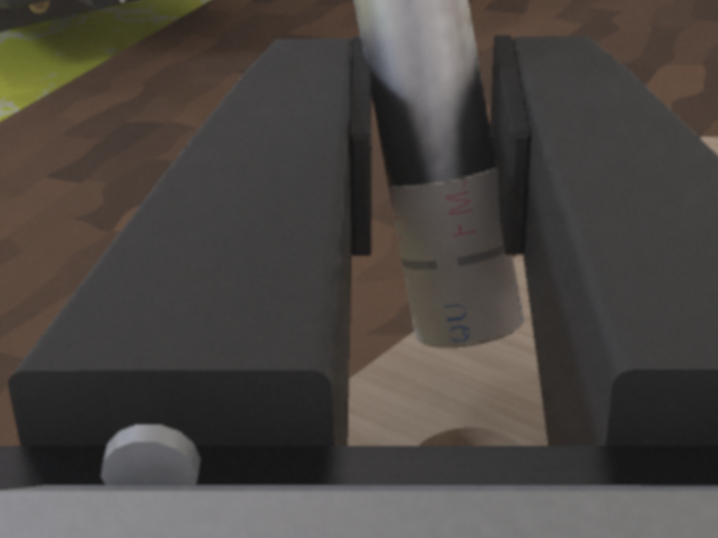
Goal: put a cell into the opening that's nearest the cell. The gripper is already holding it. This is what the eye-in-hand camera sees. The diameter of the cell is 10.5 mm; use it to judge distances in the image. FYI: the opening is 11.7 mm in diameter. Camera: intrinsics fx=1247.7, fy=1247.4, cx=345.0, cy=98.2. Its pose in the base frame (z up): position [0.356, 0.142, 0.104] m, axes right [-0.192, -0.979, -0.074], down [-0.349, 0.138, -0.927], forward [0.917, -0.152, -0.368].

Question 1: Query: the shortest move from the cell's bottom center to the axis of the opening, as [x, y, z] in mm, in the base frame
[-7.5, 2.5, 0.0]
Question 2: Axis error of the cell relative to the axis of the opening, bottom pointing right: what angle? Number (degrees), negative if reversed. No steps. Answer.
7
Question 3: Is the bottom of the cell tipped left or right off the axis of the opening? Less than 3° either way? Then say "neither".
right
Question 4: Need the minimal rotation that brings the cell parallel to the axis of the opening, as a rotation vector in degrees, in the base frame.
[3, -19, 0]
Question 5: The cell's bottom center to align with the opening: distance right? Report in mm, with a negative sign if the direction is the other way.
-0.5
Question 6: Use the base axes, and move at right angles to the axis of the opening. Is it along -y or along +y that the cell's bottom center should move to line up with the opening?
+y
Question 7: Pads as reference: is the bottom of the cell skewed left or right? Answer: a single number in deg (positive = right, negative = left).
10
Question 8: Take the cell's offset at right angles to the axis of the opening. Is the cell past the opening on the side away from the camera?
Yes
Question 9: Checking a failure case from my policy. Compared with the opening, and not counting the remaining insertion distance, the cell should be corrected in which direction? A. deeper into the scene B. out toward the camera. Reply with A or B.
B
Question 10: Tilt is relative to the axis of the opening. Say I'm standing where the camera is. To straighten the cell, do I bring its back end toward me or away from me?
Toward
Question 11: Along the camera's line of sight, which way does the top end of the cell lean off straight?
Away from the camera
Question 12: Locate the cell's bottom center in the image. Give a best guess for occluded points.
(470, 332)
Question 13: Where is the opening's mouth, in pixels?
(470, 466)
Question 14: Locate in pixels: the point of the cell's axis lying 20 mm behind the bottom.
(433, 126)
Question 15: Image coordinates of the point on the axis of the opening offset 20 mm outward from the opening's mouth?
(462, 277)
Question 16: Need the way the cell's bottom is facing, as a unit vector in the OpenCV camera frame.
[0.18, 0.98, 0.06]
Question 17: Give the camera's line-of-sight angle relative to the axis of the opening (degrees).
52
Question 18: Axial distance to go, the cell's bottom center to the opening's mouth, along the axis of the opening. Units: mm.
9.4 mm
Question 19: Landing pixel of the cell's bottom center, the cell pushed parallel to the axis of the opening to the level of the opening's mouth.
(473, 414)
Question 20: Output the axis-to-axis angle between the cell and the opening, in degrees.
19
